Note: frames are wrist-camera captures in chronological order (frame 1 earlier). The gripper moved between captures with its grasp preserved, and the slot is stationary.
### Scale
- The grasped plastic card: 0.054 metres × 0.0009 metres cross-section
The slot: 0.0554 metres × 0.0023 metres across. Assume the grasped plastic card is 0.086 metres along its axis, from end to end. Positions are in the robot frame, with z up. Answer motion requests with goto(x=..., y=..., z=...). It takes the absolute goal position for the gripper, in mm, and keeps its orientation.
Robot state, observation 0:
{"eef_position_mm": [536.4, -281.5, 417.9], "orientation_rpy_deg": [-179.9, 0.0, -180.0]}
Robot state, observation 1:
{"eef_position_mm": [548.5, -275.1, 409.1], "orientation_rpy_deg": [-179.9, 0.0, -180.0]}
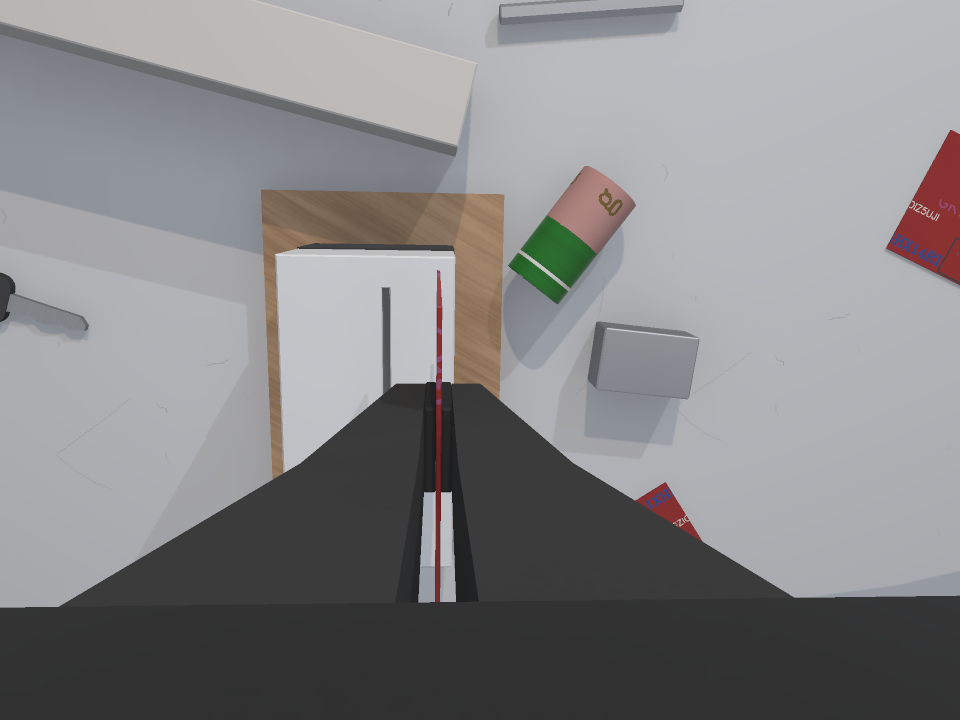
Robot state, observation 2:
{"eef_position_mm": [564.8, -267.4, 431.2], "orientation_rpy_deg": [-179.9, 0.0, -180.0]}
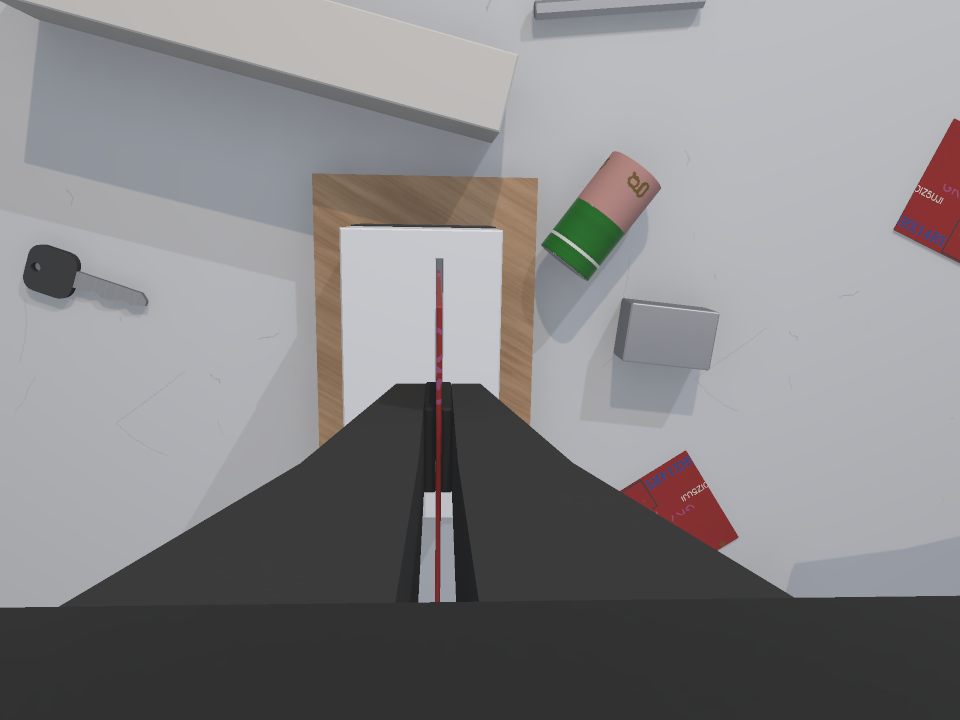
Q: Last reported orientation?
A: [-179.9, 0.0, -180.0]

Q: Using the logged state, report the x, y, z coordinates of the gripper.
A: [564.8, -267.4, 431.2]

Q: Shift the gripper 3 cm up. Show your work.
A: Now at [564.8, -267.4, 431.2]
Move by [0.0, 0.0, 30.0]
x: 564.8 + 0.0 = 564.8
y: -267.4 + 0.0 = -267.4
z: 431.2 + 30.0 = 461.2
Final answer: goto(x=564.8, y=-267.4, z=461.2)

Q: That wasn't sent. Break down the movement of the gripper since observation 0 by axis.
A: [28.4, 14.1, 13.3]
